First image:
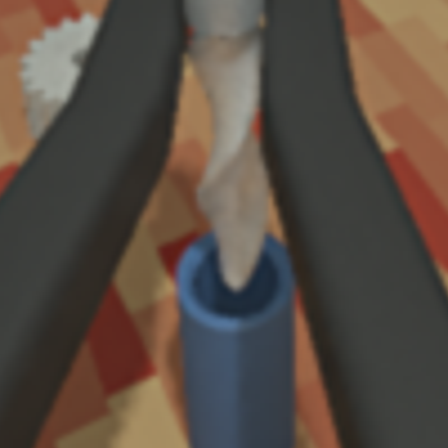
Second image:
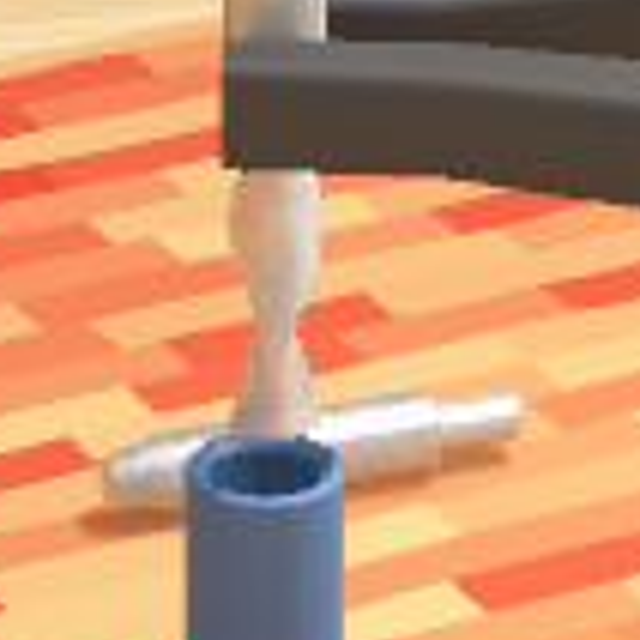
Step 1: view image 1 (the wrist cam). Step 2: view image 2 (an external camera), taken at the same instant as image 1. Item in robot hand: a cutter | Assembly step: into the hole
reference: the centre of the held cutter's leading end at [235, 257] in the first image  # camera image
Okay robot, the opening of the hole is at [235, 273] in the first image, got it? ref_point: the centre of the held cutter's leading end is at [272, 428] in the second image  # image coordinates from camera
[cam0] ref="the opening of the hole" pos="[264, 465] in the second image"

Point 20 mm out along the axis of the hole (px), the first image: [230, 164]
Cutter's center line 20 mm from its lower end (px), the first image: [231, 145]
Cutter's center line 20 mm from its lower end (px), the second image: [274, 245]
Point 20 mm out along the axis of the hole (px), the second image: [265, 283]
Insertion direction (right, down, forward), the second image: [-0.05, 0.90, 0.44]
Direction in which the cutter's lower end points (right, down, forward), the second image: [-0.05, 0.90, 0.44]
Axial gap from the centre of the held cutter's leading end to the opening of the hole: 4 mm
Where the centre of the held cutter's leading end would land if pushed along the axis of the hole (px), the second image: [272, 464]
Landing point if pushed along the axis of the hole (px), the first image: [236, 278]

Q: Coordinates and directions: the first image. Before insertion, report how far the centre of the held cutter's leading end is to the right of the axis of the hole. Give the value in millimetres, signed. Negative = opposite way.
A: 0
